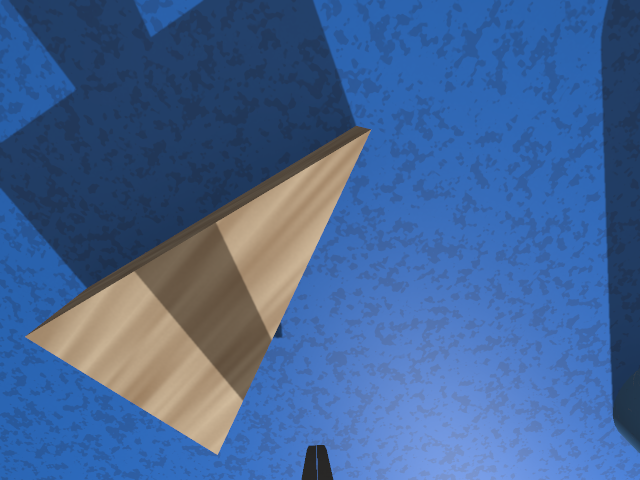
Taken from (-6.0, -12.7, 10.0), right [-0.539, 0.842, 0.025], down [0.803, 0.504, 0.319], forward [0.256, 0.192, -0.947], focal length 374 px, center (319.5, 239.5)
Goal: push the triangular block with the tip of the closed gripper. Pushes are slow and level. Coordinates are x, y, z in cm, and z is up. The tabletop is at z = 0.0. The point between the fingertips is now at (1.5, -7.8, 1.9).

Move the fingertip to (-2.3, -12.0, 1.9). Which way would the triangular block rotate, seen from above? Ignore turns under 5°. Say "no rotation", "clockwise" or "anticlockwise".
anticlockwise

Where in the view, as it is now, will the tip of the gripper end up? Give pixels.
(252, 272)

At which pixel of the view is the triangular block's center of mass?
(210, 297)

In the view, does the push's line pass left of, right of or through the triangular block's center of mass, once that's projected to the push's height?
Right of it

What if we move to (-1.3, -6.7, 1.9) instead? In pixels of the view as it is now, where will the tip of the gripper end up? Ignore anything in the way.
(408, 397)
